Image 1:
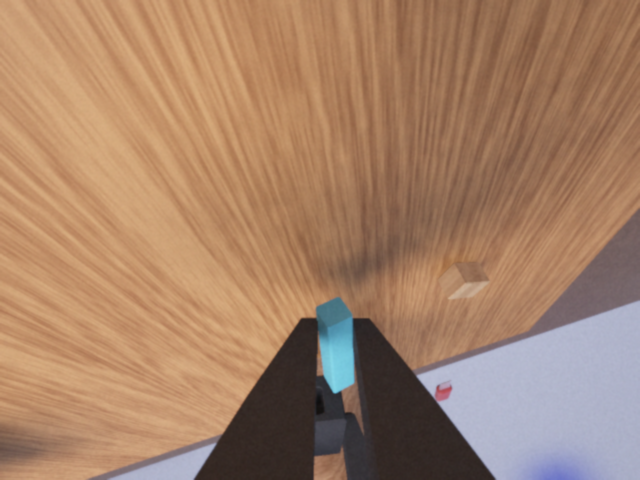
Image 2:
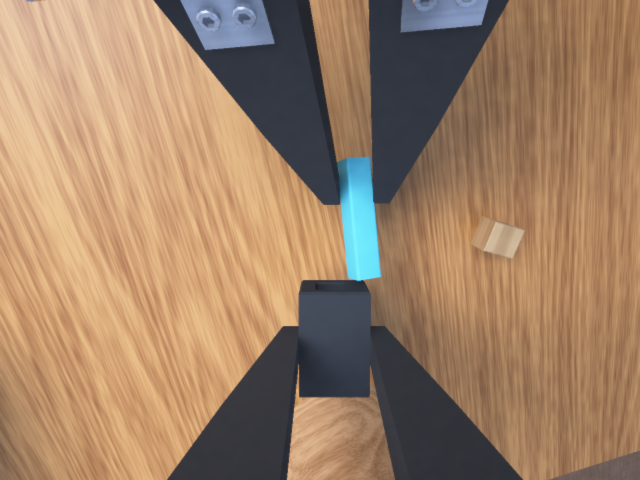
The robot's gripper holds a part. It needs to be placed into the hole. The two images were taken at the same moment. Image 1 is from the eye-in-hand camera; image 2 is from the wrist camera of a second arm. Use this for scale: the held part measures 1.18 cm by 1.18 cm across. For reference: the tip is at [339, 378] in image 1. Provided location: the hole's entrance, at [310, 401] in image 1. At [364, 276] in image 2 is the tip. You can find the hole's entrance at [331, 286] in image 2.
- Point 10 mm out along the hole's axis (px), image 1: [310, 391]
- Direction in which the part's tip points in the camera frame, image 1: [0.07, 0.76, 0.64]
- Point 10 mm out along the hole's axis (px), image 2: [331, 263]
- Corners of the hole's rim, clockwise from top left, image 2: [316, 282], [344, 282], [346, 289], [316, 289]
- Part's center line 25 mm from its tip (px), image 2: [359, 221]
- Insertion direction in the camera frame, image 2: [0.00, 0.99, 0.11]
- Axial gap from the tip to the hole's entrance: 2 mm
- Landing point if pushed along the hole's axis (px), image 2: [364, 281]
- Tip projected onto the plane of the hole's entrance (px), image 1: [338, 380]
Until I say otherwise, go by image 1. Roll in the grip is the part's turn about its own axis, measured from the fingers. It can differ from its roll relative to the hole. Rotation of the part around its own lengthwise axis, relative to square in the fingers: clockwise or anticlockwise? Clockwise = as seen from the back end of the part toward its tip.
Anticlockwise
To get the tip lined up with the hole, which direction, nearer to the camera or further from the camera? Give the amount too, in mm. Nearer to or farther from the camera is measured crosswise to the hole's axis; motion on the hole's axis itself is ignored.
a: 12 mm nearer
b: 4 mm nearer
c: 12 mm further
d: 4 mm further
a
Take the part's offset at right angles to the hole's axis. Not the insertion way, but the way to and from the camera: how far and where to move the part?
12 mm closer to the camera
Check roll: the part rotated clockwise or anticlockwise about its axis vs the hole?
Anticlockwise
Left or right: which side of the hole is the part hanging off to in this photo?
right
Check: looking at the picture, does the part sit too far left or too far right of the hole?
Too far right
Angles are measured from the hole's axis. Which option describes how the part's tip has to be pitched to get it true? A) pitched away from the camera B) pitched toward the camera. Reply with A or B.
A
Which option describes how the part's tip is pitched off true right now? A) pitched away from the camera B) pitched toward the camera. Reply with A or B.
B
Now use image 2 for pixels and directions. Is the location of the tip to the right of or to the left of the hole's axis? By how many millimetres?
15 mm right
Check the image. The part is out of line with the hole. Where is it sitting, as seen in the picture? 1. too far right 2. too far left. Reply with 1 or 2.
1
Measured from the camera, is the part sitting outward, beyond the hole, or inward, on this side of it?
Outward
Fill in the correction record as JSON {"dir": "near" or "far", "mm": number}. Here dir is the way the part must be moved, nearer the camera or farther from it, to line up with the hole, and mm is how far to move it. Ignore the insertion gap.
{"dir": "near", "mm": 10}
